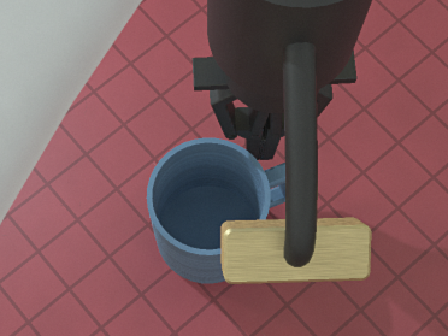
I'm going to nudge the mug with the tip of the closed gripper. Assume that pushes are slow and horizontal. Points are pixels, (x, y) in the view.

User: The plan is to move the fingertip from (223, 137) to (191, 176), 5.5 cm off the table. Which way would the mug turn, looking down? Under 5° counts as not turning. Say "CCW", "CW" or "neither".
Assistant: CCW
